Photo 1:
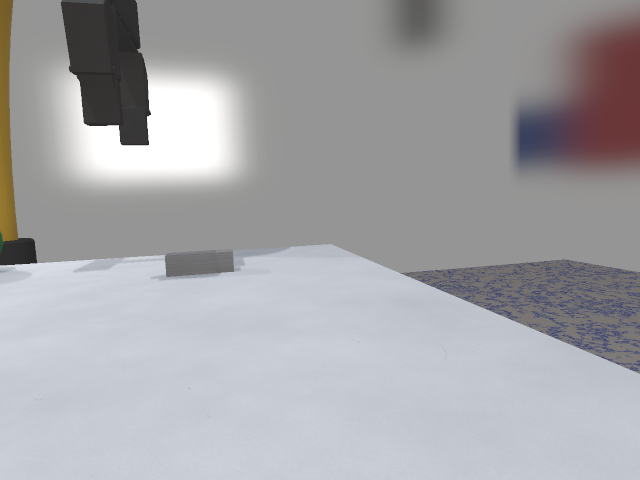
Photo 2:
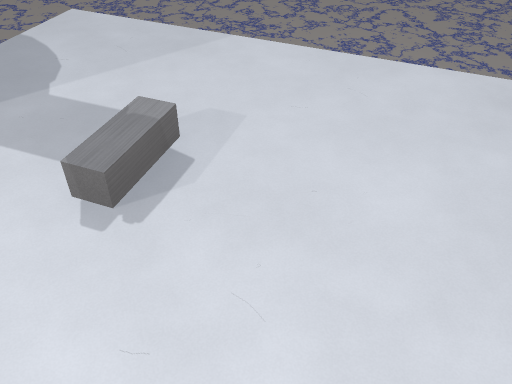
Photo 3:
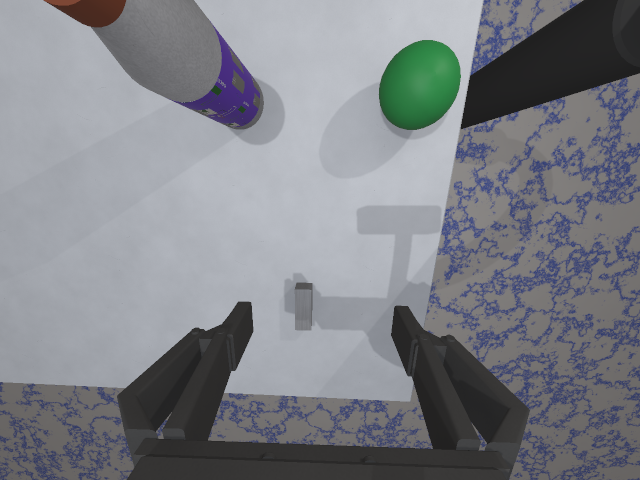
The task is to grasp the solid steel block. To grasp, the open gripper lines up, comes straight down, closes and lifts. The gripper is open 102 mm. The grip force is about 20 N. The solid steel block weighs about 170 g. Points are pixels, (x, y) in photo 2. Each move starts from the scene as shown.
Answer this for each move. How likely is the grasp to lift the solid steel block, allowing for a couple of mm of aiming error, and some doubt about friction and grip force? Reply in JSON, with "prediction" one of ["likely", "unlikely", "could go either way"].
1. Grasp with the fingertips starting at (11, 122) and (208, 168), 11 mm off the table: {"prediction": "likely"}
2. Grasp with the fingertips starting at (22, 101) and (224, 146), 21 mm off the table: {"prediction": "unlikely"}
